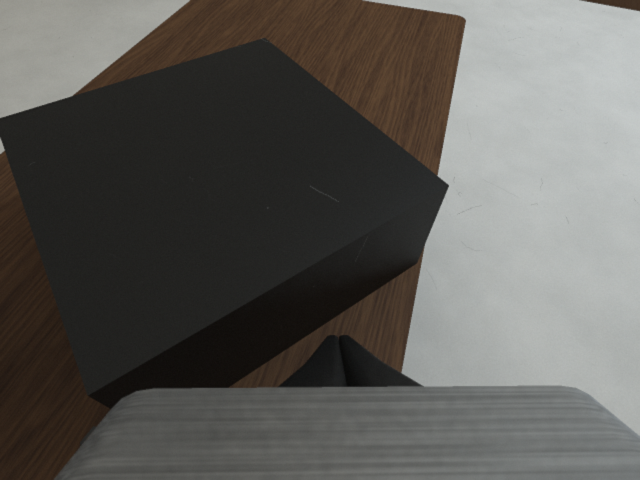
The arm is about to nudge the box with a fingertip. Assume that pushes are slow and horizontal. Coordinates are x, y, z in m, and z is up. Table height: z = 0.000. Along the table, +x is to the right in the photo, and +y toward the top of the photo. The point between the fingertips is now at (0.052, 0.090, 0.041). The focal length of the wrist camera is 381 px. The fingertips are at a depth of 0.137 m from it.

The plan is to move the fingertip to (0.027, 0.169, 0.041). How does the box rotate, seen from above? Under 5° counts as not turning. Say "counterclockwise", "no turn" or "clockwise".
counterclockwise

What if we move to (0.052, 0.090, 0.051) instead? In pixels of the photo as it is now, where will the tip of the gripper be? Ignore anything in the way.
(339, 339)

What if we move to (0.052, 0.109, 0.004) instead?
(332, 339)

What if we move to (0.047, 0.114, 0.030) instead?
(321, 302)

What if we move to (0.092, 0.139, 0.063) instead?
(438, 208)

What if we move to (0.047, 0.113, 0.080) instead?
(326, 232)

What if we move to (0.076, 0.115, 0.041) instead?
(395, 287)

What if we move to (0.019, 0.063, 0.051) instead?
(230, 424)
